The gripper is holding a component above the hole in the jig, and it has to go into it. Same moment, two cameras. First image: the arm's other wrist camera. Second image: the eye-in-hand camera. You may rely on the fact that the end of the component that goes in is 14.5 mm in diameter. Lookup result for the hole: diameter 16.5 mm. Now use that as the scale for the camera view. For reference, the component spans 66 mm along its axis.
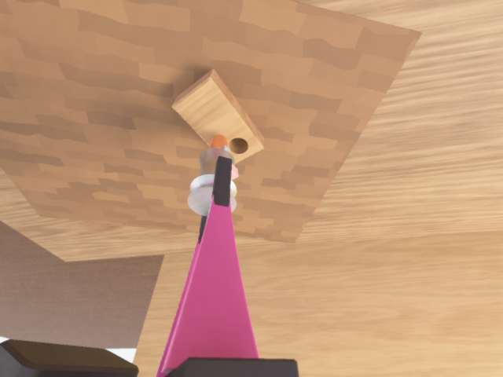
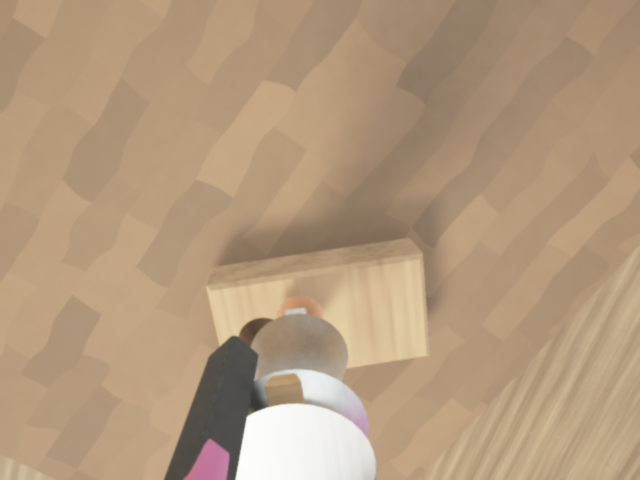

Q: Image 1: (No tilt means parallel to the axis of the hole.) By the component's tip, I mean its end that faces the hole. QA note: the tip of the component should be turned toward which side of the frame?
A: Right
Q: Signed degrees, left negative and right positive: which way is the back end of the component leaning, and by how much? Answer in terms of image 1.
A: +2°
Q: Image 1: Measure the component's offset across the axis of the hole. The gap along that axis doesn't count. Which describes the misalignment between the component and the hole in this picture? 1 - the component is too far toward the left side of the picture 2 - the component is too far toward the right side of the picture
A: 1
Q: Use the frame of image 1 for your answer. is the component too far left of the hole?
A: yes
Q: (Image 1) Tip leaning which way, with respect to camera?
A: Toward the camera.
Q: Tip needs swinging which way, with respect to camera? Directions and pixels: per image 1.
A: Away from the camera.
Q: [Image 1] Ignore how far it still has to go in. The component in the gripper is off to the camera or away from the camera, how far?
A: To the camera, 3.6 mm.
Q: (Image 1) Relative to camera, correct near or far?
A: Far
